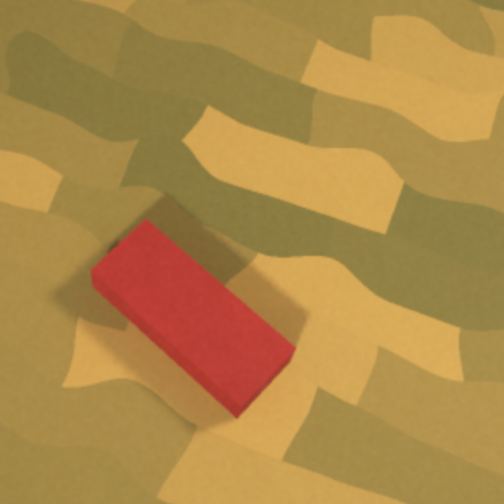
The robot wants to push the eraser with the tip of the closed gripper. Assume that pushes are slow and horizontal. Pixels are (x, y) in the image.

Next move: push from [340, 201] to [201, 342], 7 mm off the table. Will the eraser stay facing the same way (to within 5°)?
No.
